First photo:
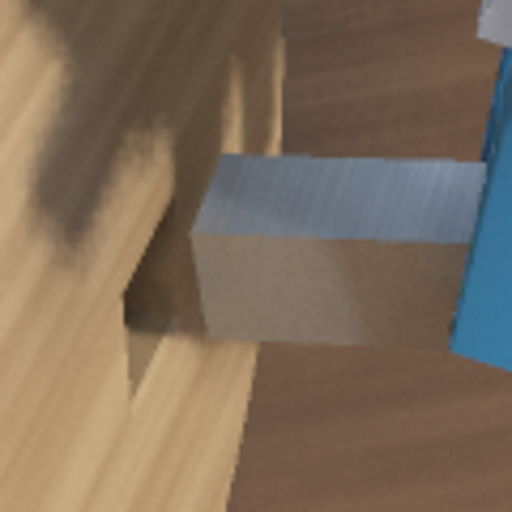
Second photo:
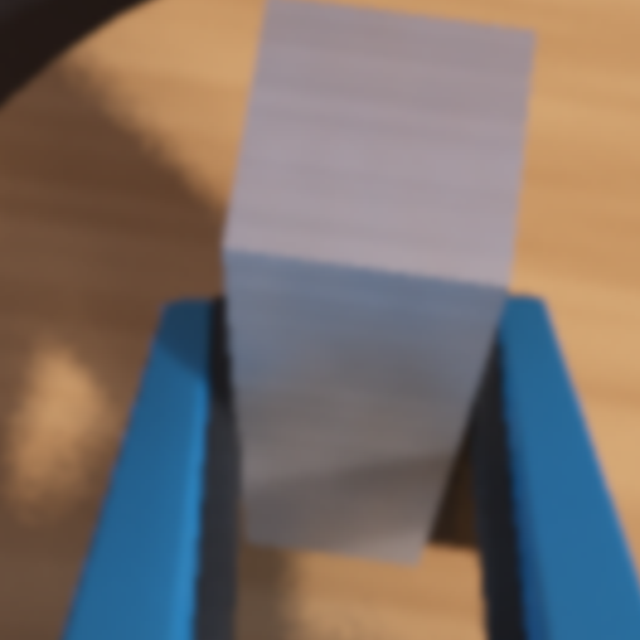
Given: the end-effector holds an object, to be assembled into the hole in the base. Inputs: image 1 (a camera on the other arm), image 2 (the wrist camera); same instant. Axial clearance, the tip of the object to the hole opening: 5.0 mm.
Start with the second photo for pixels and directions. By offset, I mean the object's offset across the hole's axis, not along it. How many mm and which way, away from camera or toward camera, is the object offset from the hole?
5.6 mm toward the camera.
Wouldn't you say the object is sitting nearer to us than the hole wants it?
Yes
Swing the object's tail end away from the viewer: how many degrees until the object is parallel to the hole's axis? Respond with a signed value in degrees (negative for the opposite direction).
6
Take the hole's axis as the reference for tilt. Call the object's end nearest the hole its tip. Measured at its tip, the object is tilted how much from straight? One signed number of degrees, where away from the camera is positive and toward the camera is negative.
+6°
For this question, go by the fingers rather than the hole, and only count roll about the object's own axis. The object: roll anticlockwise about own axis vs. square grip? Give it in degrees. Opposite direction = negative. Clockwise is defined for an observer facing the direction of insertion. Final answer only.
-8
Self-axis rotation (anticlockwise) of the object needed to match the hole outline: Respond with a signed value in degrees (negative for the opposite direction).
1
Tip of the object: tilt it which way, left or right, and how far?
2° to the left
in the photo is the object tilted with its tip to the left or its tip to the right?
right
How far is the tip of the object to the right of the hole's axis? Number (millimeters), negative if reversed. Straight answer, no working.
-4.3
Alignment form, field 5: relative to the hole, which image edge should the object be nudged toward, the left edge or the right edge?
Right edge
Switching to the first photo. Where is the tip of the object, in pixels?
(214, 245)
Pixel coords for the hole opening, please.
(153, 306)
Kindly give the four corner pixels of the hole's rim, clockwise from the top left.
(172, 202), (179, 317), (134, 411), (124, 295)
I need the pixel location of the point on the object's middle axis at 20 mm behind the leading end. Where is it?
(411, 253)
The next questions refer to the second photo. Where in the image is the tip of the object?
(343, 470)
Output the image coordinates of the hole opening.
(410, 446)
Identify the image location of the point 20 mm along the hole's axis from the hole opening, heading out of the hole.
(447, 353)
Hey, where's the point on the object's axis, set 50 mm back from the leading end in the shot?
(370, 245)
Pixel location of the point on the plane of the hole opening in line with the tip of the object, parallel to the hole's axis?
(337, 490)
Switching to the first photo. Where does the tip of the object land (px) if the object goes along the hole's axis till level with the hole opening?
(167, 238)
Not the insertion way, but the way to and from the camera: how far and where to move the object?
1.1 mm closer to the camera
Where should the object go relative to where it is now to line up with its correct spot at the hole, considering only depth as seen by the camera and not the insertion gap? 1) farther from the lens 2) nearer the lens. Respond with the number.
2
